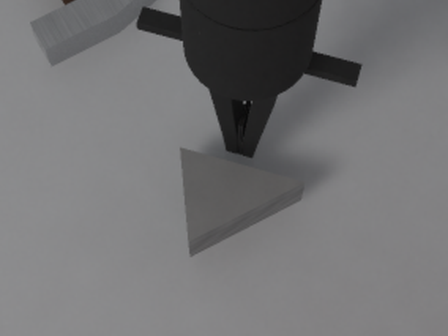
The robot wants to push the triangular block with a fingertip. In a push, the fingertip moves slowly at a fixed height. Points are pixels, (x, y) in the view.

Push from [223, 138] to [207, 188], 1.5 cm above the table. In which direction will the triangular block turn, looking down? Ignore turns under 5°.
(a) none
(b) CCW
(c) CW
b
